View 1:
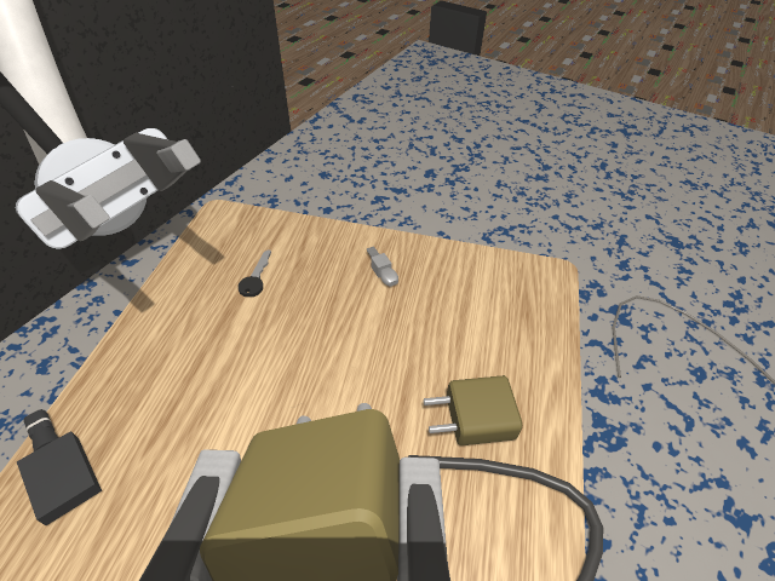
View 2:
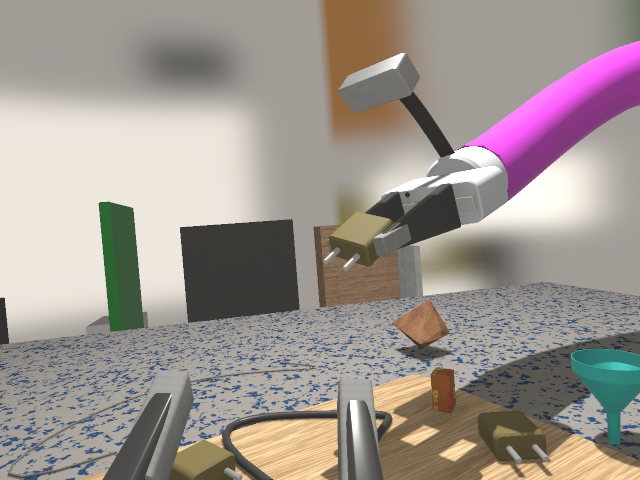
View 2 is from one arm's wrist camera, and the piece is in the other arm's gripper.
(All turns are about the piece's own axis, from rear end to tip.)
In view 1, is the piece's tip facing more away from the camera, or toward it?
Away

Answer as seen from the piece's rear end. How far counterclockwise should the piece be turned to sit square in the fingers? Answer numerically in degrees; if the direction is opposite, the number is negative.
-17

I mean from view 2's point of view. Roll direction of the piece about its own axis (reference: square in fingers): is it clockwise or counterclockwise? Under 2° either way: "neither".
Clockwise

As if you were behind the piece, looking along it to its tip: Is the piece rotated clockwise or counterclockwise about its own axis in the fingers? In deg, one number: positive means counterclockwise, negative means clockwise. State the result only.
17
